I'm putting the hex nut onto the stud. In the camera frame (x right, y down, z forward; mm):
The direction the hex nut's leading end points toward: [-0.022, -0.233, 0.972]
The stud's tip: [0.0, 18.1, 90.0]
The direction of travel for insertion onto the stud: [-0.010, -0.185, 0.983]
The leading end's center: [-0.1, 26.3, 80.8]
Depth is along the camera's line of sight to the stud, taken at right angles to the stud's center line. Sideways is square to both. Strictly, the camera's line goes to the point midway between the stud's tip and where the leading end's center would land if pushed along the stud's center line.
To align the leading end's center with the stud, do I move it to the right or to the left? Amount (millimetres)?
right, 0.4 mm
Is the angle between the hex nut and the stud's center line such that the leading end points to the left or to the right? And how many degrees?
left, 1°
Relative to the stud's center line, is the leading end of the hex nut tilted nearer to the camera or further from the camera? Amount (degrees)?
nearer, 3°
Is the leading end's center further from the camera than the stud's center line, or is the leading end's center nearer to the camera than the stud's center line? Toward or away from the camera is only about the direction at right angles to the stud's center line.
further
